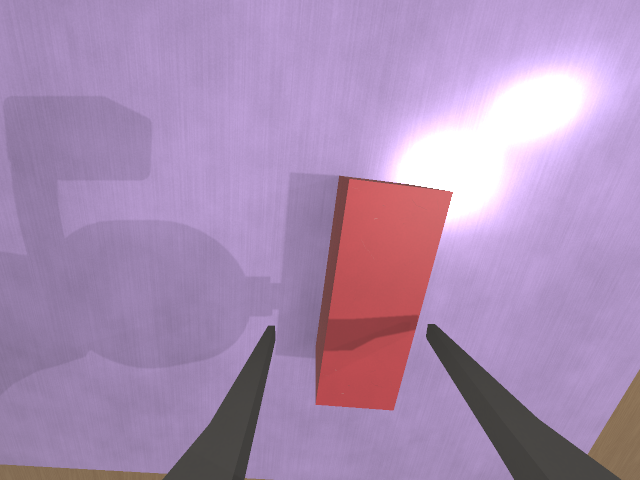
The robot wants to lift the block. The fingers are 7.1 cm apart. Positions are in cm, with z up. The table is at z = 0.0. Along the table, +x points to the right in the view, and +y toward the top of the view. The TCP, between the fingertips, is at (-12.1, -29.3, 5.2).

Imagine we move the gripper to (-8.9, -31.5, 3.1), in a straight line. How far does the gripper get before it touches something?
About 3.2 cm

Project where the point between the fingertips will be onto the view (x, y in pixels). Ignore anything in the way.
(399, 339)

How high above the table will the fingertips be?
3.1 cm
